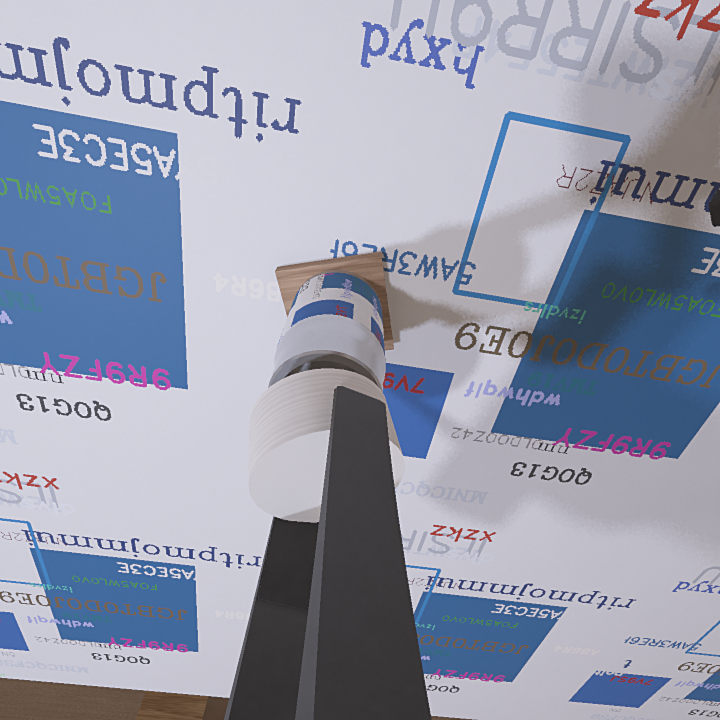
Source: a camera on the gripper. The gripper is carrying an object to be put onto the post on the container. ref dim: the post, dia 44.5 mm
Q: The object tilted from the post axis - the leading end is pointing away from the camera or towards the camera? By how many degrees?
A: Towards, 8°
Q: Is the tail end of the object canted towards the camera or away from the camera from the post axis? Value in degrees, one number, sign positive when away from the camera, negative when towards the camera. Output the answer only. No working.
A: 8
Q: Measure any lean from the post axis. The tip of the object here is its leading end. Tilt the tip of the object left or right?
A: Right
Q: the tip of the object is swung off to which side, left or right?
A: left
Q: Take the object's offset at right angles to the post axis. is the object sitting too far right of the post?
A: no
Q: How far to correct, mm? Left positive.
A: -1 mm
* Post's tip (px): (325, 401)
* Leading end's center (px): (320, 418)
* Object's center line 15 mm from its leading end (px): (325, 452)
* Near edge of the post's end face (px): (332, 354)
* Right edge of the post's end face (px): (380, 408)
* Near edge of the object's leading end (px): (329, 367)
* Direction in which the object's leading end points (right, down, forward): [-0.18, -0.64, 0.74]
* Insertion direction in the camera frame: [0.01, -0.51, 0.86]
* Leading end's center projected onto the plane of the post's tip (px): (322, 400)
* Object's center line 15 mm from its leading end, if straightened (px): (315, 448)
